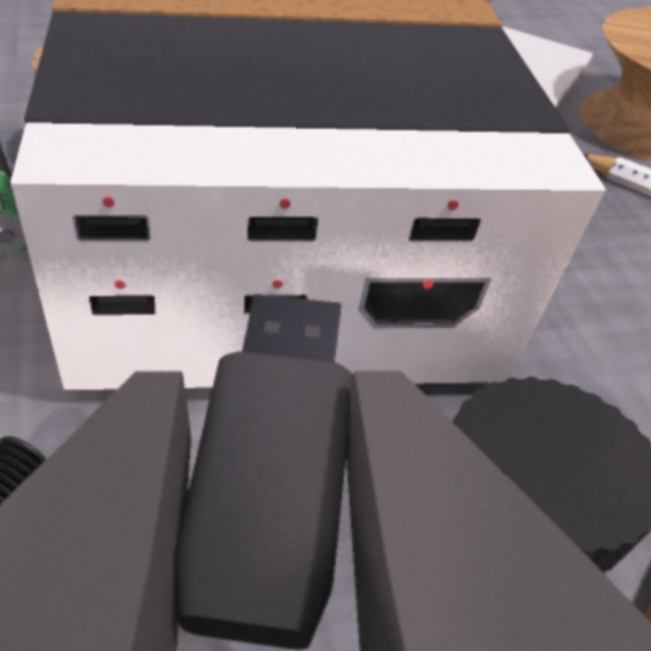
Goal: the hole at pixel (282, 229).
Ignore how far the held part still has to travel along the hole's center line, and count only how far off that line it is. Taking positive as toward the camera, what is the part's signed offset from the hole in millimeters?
+11.7 mm
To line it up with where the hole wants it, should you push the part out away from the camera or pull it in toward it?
Push out
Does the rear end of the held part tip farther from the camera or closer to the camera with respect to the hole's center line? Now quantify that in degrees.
4° farther
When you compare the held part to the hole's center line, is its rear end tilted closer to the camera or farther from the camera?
Farther
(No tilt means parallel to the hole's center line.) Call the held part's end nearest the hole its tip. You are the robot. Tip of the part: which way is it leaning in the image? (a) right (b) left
a
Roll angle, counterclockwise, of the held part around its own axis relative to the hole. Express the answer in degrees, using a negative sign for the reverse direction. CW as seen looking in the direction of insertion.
4
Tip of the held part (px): (297, 308)
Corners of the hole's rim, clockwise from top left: (247, 216), (319, 216), (315, 241), (246, 241)
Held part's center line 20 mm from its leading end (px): (277, 431)
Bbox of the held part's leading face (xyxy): [253, 292, 342, 323]
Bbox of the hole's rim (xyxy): [246, 216, 319, 241]
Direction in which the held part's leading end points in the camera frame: [0.14, -0.84, 0.52]
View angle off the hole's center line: 36°
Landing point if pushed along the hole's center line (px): (275, 170)
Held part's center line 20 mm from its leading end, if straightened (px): (314, 421)
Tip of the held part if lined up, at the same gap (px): (303, 365)
